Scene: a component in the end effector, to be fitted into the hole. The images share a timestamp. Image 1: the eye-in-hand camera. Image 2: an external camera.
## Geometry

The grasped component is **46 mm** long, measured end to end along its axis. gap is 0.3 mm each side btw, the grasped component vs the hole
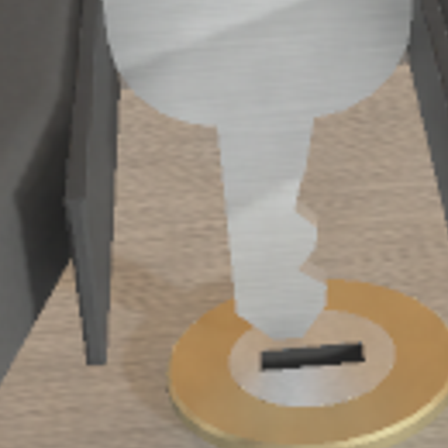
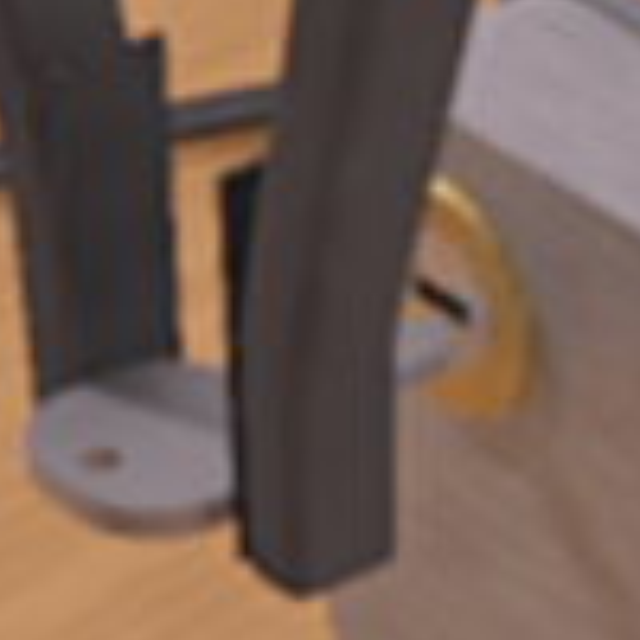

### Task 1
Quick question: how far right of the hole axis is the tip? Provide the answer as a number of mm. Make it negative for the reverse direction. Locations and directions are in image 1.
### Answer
-1.9
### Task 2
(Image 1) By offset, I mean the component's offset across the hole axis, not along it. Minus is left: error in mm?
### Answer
-1.9 mm
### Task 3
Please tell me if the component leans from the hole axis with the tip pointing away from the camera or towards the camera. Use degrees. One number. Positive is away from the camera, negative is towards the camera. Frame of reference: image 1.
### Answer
0.0
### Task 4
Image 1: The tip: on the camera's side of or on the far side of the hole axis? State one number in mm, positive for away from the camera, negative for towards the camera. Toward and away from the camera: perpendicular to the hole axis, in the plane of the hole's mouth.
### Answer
2.4
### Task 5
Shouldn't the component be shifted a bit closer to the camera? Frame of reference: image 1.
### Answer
Yes
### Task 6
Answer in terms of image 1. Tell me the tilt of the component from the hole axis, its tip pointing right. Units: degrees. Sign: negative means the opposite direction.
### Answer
0.0
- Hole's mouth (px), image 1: (311, 357)
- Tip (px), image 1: (287, 330)
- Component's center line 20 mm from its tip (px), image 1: (269, 129)
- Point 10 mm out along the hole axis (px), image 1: (303, 258)
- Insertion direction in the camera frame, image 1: [0.09, 0.90, 0.44]
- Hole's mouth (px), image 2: (442, 301)
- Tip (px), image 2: (444, 334)
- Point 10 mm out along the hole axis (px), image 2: (361, 334)
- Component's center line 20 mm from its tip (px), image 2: (281, 402)
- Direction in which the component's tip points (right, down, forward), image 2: [0.81, -0.30, 0.51]
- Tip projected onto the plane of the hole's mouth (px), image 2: (454, 330)
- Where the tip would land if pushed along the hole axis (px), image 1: (288, 342)
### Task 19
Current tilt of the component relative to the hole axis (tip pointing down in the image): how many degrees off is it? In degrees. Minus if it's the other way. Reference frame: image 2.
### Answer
0.0
